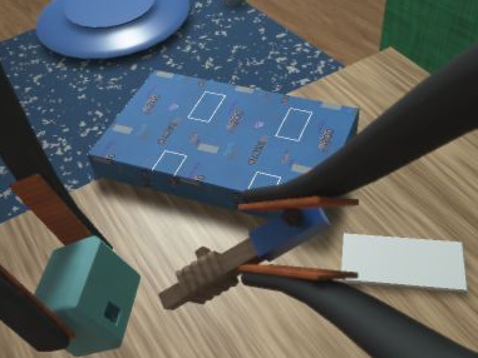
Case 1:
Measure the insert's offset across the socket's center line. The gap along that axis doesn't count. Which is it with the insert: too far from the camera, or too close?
Too far from the camera, 2.9 mm.
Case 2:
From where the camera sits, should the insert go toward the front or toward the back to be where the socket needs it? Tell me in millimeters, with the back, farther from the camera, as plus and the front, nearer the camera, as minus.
-2.9 mm
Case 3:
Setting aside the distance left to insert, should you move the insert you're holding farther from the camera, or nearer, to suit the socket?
Nearer
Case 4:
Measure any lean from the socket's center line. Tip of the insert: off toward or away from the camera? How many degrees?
Toward, 12°
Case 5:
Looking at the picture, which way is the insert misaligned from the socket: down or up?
Down
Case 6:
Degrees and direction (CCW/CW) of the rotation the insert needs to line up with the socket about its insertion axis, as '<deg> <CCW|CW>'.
30 CW
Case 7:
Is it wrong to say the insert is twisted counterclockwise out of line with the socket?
No
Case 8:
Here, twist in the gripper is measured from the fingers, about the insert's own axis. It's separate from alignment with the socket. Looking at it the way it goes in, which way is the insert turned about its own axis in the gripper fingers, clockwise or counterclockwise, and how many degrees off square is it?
13° clockwise
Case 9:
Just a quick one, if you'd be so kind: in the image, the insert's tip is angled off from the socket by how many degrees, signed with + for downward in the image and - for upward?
+15°
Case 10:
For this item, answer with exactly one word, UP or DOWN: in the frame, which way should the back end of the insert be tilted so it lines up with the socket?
DOWN
